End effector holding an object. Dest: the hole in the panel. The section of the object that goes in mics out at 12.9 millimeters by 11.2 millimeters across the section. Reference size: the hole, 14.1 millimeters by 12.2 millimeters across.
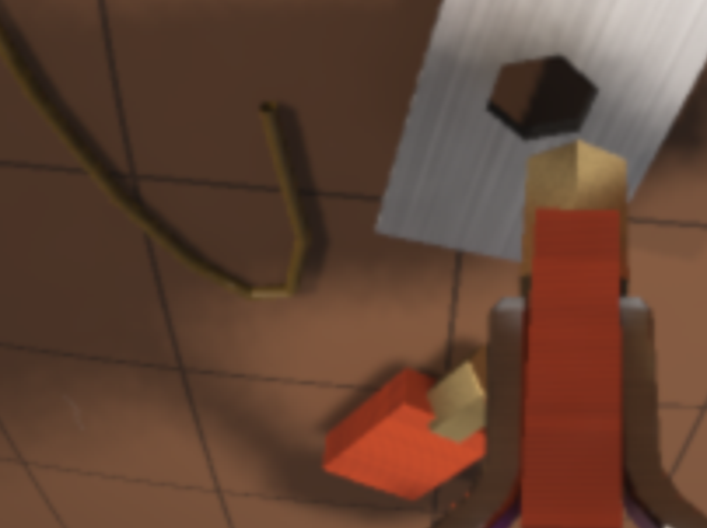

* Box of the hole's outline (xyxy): [487, 55, 597, 140]

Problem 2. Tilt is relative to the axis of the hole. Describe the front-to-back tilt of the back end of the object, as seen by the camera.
Leaning away from the camera

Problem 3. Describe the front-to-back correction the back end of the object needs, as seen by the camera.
Leaning toward the camera

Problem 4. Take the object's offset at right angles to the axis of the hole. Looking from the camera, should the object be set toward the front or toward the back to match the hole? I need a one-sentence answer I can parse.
It should be set toward the front.

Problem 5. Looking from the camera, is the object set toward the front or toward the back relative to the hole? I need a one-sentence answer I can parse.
It is set toward the back.
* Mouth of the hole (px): (542, 99)
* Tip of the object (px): (576, 174)

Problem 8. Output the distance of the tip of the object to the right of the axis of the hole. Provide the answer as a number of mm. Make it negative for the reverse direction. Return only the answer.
3.6

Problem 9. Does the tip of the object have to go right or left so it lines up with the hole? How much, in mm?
3.6 mm left

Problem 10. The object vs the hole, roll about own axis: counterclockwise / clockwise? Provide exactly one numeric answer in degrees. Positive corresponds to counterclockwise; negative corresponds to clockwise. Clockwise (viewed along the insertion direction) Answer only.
18
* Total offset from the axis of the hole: 5.3 mm
